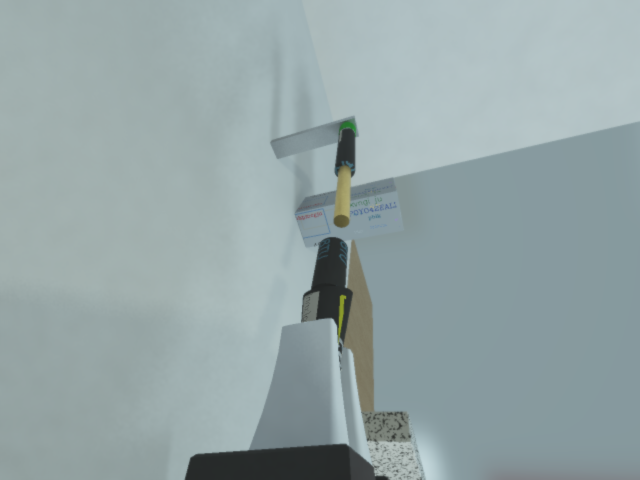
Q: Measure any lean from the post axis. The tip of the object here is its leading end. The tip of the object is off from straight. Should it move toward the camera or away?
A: toward
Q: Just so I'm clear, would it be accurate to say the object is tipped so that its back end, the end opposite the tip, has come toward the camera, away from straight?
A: Yes
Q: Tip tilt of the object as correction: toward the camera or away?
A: As correction, the tip should be tilted 2.5° toward the camera.
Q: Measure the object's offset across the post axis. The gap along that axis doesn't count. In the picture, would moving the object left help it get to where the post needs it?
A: No
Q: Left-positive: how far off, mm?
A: 2.2 mm
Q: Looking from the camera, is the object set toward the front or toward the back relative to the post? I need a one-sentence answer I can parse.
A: It is set toward the back.
